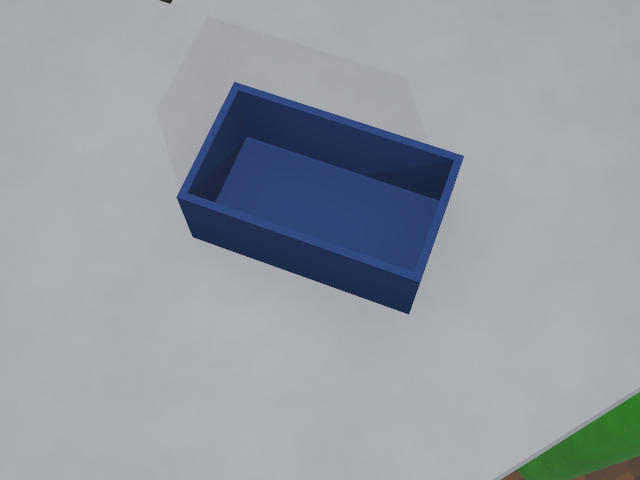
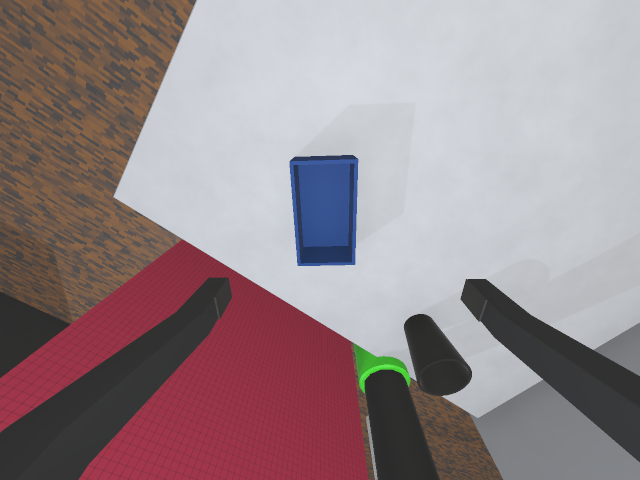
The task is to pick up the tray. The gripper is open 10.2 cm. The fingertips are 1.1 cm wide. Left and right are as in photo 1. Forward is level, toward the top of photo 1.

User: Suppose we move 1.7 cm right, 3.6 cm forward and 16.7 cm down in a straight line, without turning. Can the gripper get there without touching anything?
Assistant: Yes.
